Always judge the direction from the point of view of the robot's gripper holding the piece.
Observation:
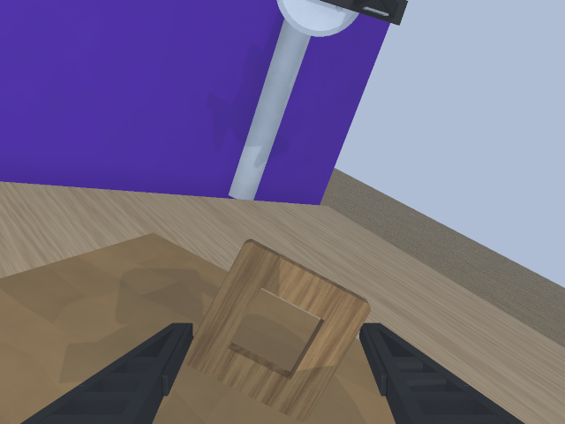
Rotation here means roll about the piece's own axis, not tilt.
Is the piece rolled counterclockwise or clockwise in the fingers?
clockwise
